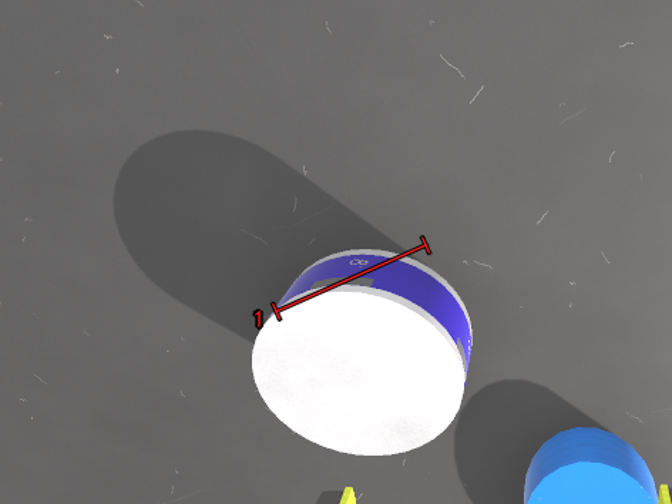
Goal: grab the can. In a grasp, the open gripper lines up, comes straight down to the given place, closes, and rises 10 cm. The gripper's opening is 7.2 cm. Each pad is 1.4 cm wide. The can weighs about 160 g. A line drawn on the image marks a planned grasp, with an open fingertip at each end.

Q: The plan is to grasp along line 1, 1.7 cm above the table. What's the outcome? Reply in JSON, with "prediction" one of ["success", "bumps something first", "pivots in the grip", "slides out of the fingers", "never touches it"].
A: {"prediction": "bumps something first"}
